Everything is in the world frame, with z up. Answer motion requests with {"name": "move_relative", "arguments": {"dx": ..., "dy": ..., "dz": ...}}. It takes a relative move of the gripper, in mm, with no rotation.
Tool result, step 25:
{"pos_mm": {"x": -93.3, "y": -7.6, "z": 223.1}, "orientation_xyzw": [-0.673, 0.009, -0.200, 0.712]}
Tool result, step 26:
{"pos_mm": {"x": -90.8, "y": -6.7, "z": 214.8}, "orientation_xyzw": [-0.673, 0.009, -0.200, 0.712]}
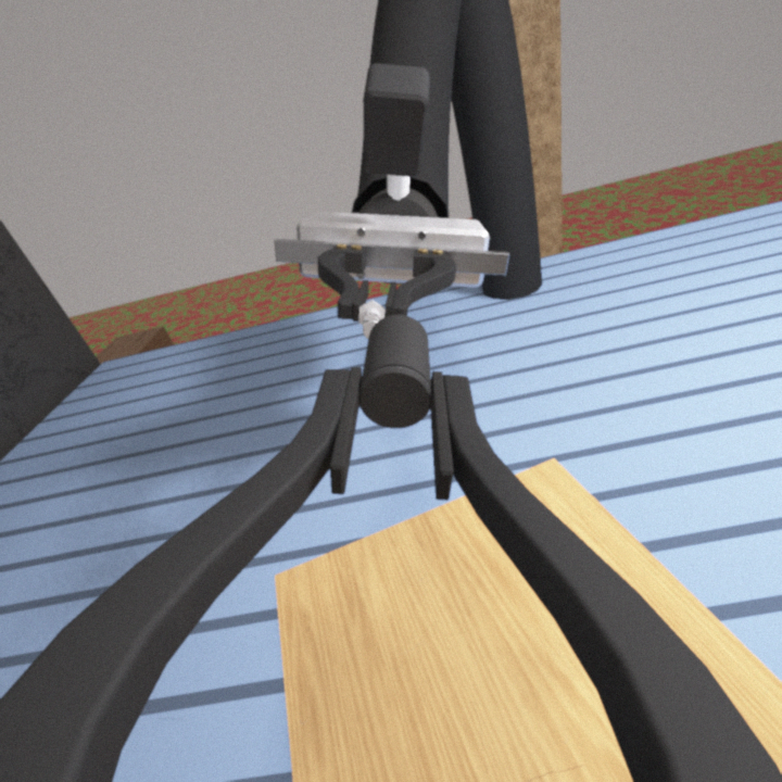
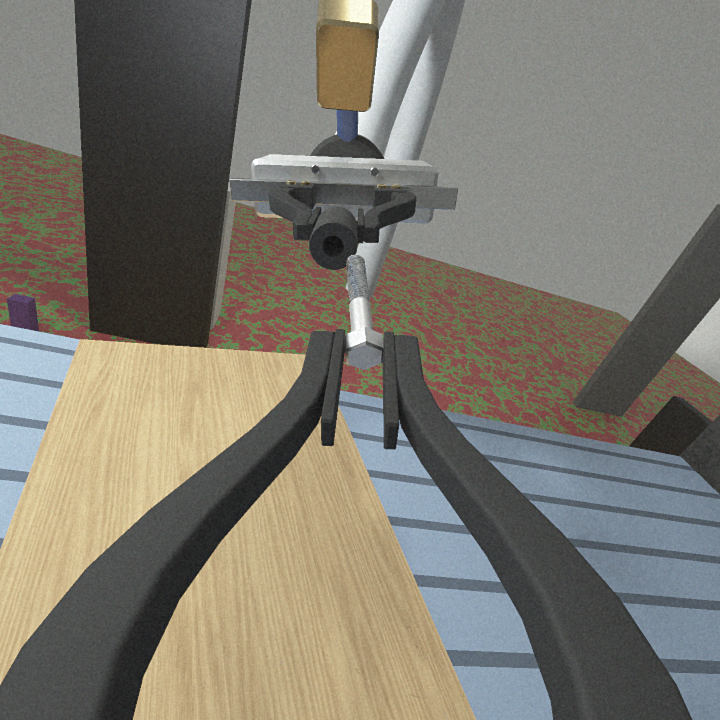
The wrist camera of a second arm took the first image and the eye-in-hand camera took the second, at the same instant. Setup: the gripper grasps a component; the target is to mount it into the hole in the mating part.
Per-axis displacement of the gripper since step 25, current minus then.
{"x": 2.5, "y": 0.9, "z": -8.3}
